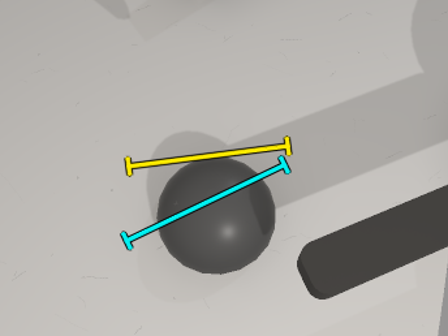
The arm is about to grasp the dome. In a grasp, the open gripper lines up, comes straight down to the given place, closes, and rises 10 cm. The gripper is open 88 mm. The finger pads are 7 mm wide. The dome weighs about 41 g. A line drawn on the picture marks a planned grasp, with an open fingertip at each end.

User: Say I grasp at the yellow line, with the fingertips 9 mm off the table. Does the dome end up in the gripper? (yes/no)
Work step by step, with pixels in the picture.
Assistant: Open fingertips: (128, 166) and (287, 146)
Way in: clear.
The fingers overlap it by 6 mm from their tips.
They only catch its edge, so the first finger pushes it aside.
Answer: no
